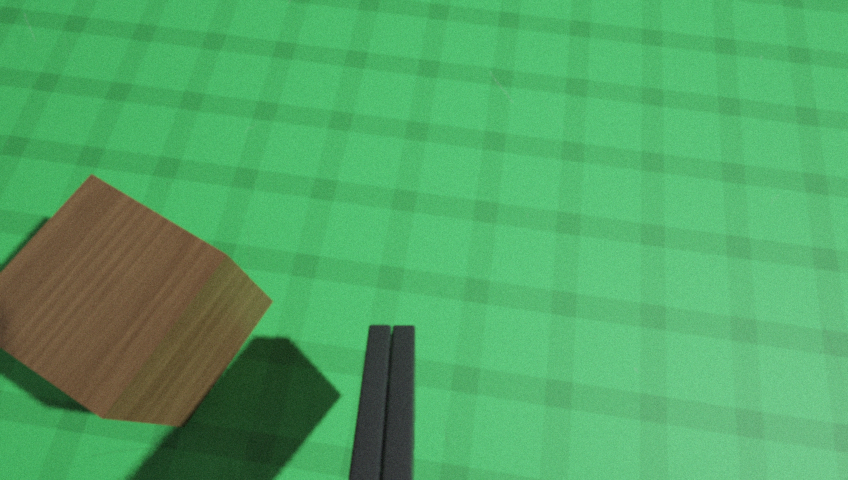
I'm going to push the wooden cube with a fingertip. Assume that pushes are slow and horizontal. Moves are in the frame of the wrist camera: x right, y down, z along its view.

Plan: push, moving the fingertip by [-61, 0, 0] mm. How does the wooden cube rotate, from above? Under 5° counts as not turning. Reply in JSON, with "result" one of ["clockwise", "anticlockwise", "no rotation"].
{"result": "clockwise"}

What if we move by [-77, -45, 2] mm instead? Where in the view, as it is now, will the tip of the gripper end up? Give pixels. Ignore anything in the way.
[22, 146]

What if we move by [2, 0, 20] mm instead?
[407, 342]

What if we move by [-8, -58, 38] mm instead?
[371, 120]

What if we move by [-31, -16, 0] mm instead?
[242, 284]
